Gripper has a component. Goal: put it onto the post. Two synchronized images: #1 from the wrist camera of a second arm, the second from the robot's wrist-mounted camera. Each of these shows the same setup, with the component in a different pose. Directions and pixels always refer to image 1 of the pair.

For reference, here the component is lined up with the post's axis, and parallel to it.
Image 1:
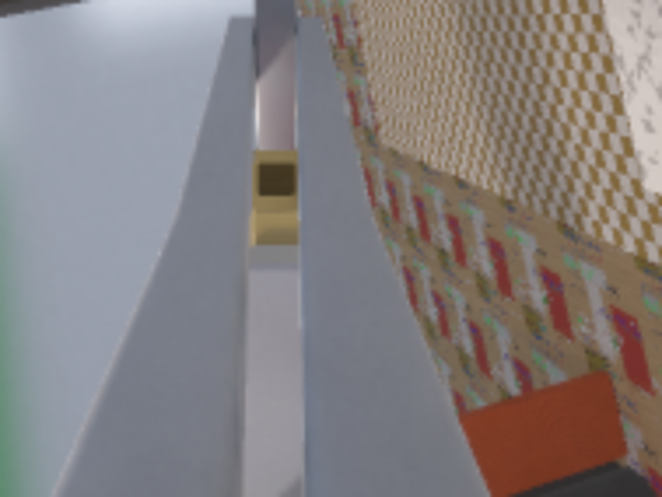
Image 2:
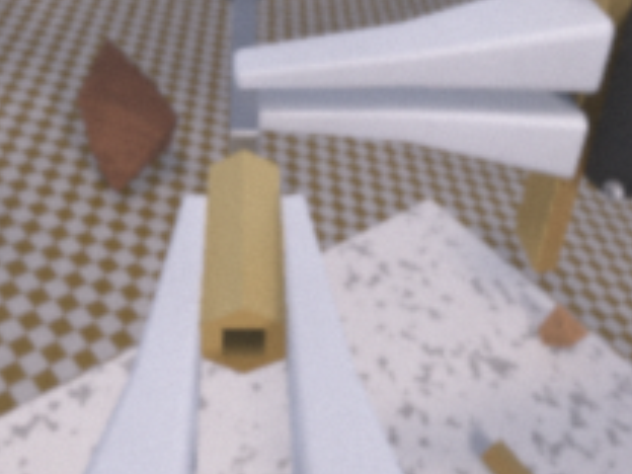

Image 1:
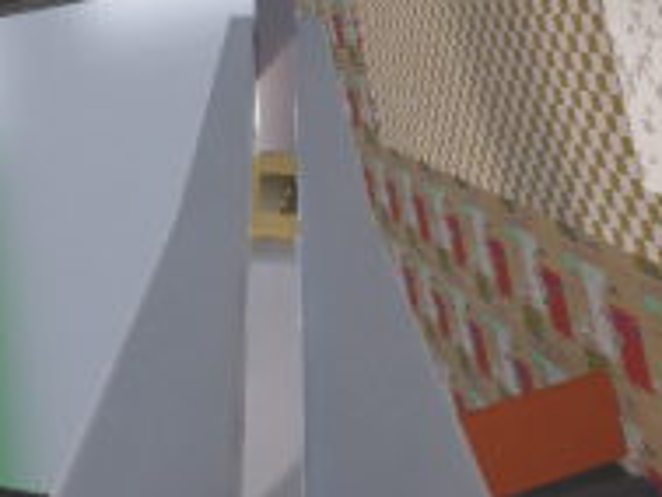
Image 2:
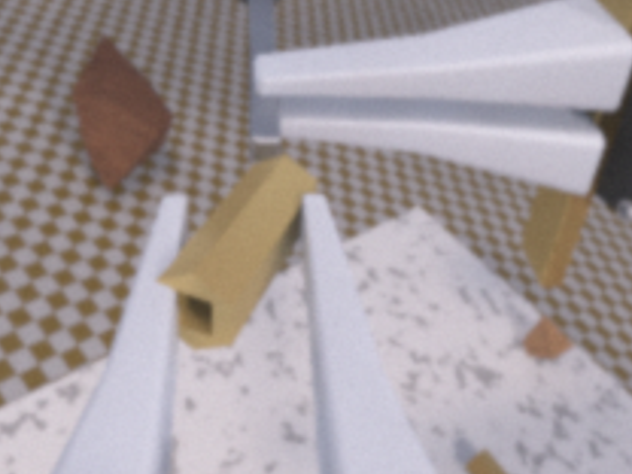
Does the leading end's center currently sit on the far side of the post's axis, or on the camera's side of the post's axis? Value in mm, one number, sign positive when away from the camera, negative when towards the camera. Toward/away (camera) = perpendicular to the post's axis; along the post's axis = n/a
-3.5
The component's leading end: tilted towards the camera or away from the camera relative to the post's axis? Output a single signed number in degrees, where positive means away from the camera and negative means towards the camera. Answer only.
-24
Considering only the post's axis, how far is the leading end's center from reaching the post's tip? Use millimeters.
10.7 mm

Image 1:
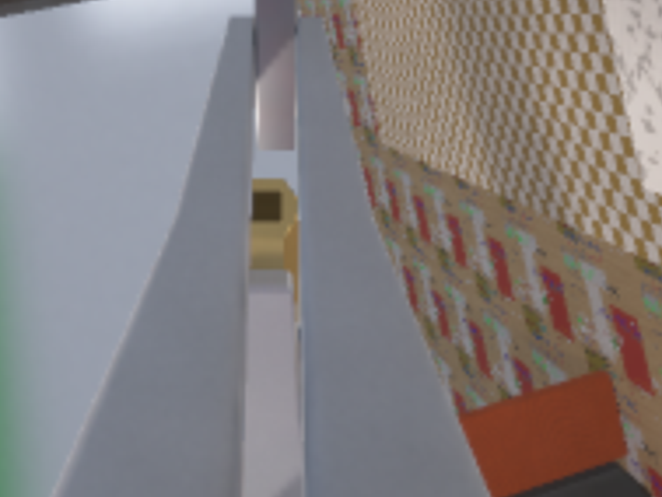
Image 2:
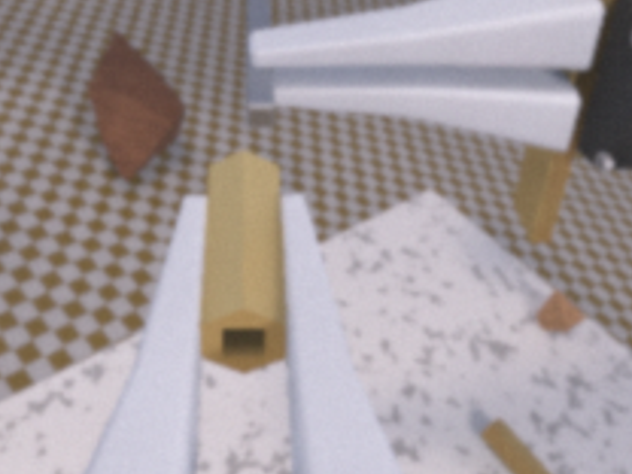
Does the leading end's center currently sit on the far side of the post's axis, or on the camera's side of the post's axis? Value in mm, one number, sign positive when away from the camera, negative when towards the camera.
3.7
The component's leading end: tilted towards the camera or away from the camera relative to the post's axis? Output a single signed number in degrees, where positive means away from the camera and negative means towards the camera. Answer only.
0
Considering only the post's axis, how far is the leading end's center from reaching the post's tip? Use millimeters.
24.5 mm

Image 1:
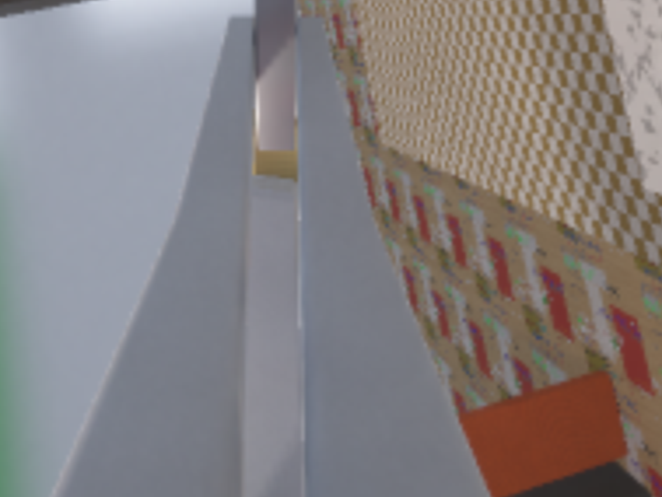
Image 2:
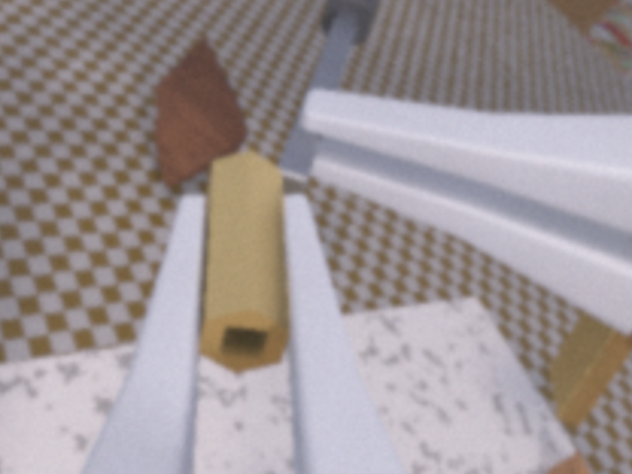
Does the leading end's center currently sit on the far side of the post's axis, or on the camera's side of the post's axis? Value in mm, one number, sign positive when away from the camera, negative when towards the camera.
8.5
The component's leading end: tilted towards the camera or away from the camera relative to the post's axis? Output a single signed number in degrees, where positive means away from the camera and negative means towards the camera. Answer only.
15
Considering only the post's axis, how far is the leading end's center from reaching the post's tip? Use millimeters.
1.8 mm

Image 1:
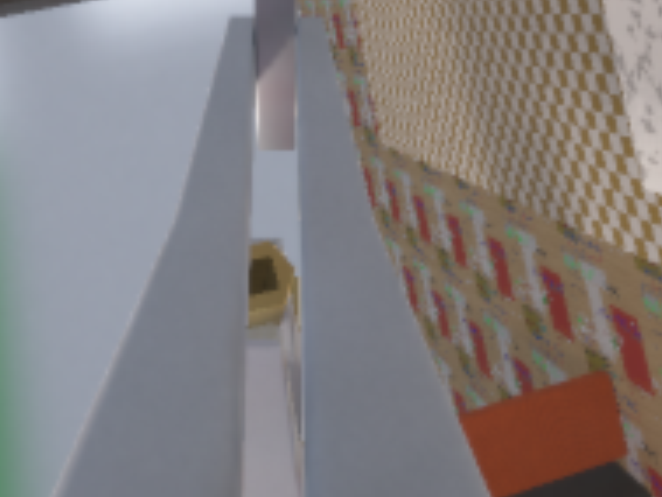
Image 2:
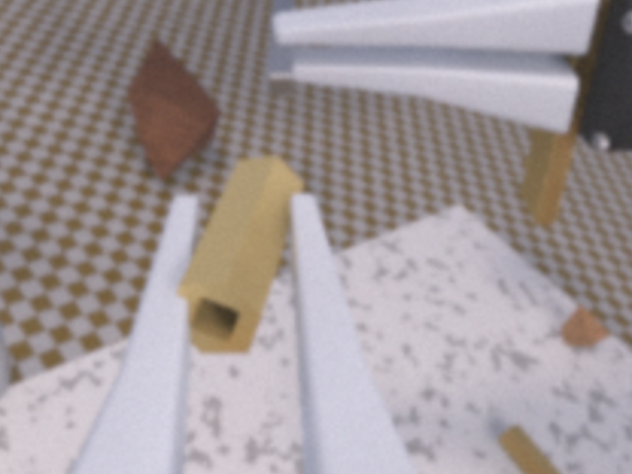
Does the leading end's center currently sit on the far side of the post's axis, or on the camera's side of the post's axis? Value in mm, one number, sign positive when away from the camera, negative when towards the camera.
1.9
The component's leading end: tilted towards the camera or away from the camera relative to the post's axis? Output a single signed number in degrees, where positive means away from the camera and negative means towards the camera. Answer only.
-10
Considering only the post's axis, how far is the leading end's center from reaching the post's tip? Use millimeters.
44.3 mm
